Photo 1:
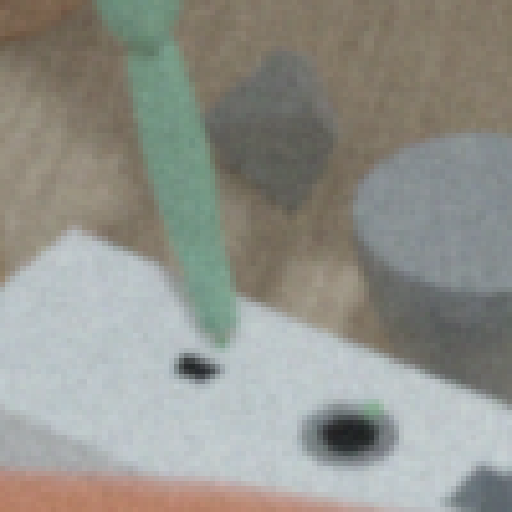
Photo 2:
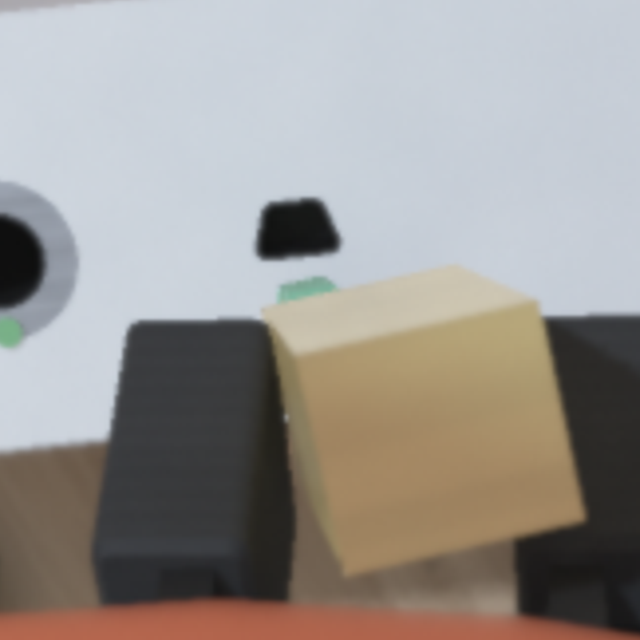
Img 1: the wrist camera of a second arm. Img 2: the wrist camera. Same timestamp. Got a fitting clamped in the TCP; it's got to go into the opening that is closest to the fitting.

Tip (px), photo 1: (216, 324)
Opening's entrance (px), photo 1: (195, 368)
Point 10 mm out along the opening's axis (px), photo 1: (191, 296)
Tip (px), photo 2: (306, 301)
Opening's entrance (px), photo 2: (295, 228)
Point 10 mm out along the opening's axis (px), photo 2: (292, 252)
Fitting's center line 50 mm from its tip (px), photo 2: (369, 366)
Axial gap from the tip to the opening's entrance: 3 mm
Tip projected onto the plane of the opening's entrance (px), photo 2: (307, 293)
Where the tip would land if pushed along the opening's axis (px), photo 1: (217, 346)

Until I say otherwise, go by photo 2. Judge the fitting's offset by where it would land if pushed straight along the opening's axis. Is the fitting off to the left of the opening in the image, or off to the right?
It's off to the right.

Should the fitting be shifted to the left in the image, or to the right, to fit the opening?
It should be shifted to the left.

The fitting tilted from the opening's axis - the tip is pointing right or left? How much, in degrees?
Left, 5°

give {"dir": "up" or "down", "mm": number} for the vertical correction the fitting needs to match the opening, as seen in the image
{"dir": "up", "mm": 4}

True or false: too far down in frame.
True

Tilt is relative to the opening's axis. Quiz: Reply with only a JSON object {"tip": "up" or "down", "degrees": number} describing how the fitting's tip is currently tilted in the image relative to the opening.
{"tip": "down", "degrees": 6}

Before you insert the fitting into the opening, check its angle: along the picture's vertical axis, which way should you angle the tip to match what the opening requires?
Up

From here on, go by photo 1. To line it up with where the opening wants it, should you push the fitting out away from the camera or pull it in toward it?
Pull in
